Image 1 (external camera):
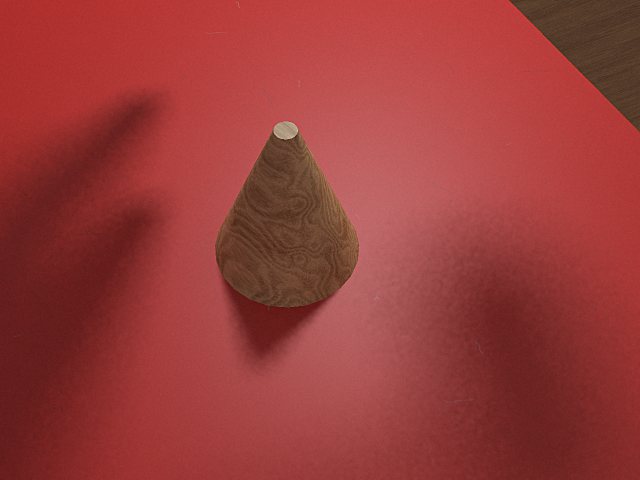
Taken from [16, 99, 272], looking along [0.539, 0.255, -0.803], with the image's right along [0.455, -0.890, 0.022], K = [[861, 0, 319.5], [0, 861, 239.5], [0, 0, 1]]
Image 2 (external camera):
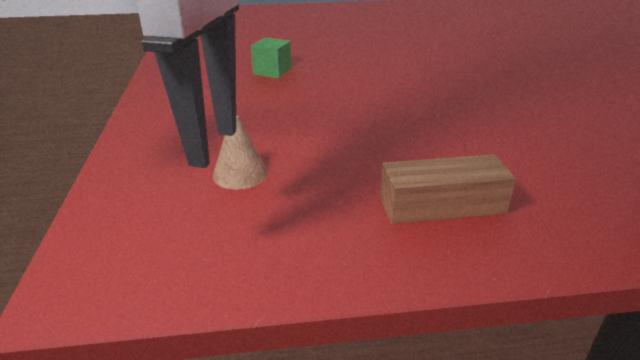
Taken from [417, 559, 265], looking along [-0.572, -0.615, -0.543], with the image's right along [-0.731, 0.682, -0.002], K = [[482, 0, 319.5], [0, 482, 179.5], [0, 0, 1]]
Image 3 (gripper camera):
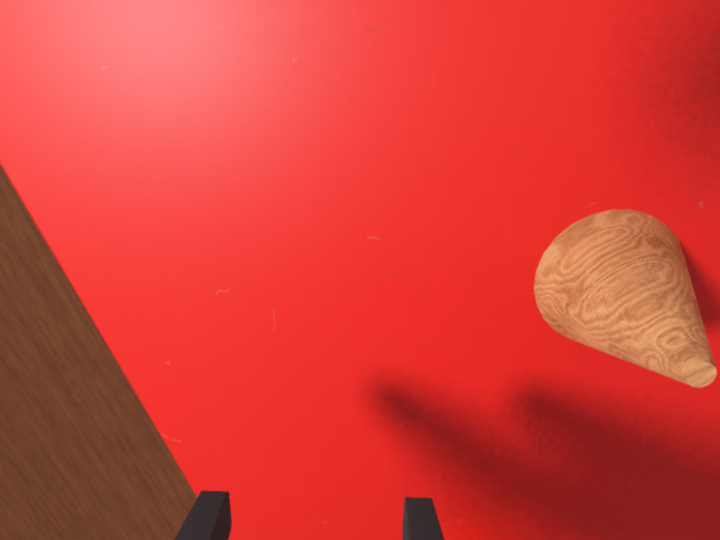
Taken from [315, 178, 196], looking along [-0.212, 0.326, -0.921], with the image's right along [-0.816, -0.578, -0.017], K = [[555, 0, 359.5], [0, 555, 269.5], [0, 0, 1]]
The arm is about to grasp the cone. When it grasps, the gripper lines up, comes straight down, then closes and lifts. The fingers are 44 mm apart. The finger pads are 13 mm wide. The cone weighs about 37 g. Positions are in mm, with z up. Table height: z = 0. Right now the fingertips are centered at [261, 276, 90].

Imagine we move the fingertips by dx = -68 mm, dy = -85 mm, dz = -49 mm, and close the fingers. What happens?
It's held firmly, and lifts cleanly.
